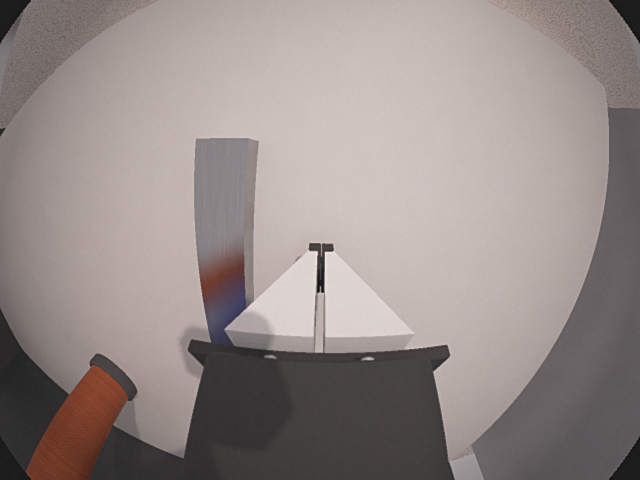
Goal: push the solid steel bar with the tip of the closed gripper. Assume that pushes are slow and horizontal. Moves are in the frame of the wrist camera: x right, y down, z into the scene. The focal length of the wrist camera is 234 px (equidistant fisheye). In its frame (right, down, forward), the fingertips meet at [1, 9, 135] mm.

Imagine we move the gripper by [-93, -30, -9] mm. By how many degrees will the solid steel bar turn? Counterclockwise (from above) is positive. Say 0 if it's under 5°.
41
